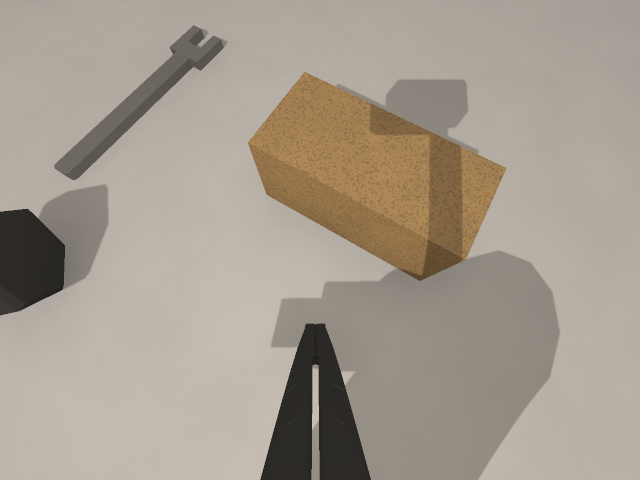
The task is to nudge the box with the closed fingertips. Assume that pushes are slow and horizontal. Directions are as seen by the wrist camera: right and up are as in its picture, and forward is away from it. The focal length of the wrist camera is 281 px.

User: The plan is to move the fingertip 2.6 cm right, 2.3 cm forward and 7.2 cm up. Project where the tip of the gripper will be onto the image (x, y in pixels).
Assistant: [355, 207]

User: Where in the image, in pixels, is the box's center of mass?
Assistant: [366, 183]

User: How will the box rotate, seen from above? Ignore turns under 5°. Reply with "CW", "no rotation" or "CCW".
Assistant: no rotation
